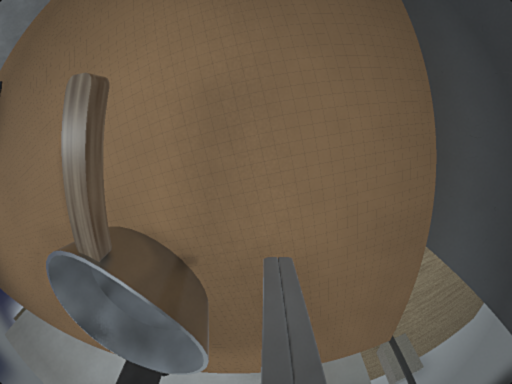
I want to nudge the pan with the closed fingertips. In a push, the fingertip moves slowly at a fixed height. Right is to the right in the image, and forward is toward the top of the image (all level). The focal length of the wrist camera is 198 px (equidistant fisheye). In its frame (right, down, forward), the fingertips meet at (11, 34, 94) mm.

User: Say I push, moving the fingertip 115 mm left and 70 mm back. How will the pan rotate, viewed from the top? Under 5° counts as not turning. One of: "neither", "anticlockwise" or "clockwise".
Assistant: neither

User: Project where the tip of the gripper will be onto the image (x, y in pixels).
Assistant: (128, 314)

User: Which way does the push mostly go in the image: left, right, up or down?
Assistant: left

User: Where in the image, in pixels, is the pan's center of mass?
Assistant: (131, 298)

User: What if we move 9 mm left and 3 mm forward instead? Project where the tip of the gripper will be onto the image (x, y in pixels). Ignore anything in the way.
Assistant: (259, 256)

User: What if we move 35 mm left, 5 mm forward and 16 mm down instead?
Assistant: (213, 235)

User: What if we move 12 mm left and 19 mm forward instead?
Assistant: (253, 228)

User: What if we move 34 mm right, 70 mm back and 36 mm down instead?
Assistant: (308, 296)

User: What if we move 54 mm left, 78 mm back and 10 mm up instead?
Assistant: (195, 346)
